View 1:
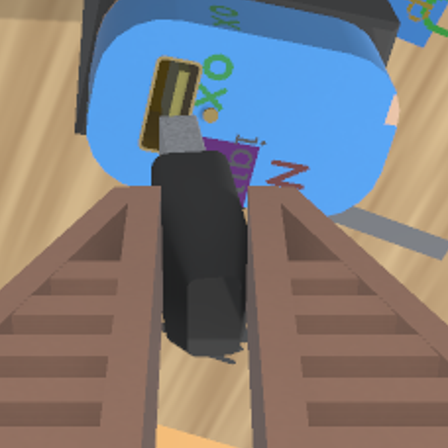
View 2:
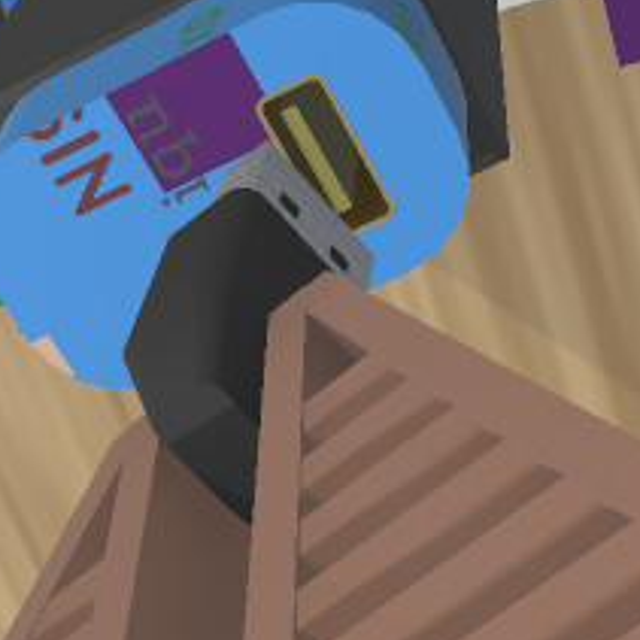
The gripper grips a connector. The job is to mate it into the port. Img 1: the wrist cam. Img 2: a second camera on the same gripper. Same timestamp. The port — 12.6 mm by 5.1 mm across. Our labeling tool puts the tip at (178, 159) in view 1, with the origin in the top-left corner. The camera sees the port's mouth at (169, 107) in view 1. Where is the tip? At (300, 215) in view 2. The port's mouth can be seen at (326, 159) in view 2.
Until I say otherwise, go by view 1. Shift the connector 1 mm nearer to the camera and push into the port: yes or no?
No. Swing the connector's back end 3.8° to the left, pivoting on its tip. Twist it 12.9° clockwise, as seen from its back end. Then make that move, and slide it straight in.
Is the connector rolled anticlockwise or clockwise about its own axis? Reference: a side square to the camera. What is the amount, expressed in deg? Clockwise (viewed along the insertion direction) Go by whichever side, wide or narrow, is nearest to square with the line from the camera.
Clockwise, 10.7°
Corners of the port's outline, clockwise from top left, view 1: (160, 58), (200, 65), (178, 153), (140, 146)
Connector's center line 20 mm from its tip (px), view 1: (198, 248)
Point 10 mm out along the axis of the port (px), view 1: (172, 141)
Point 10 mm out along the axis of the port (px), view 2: (320, 212)
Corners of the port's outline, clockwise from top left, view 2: (258, 105), (317, 76), (392, 211), (335, 238)
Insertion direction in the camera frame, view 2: [0.06, -0.54, 0.84]
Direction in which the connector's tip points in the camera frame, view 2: [0.13, -0.56, 0.82]
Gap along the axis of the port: 12 mm
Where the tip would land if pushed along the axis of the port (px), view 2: (309, 150)
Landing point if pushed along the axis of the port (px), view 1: (174, 117)
